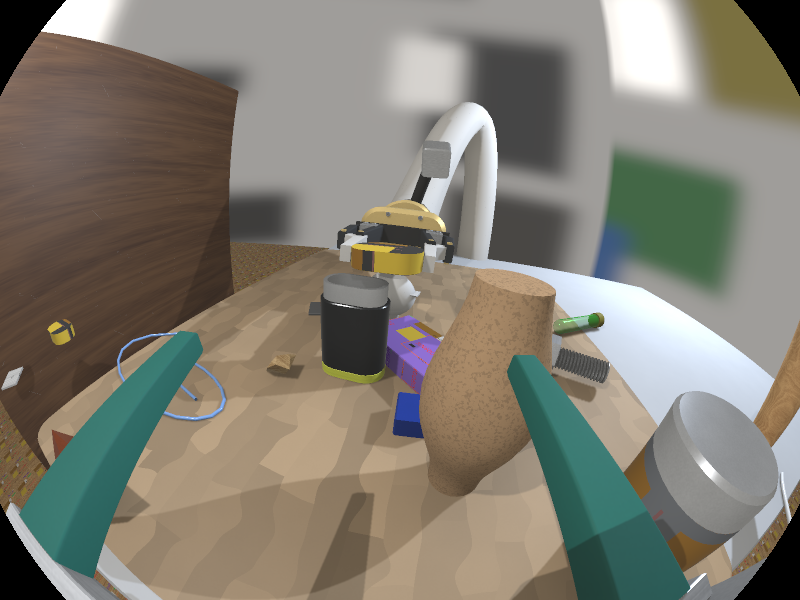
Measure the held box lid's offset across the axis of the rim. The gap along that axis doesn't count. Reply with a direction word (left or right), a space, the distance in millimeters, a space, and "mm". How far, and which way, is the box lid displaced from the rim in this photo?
right 19.5 mm
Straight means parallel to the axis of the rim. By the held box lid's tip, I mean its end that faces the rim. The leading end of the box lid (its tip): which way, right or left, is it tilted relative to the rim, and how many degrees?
Right, 2°
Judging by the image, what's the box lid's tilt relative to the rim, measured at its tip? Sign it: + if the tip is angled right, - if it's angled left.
2°
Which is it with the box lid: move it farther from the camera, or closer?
Move it closer to the camera, 4.8 mm.
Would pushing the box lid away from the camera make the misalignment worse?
Yes
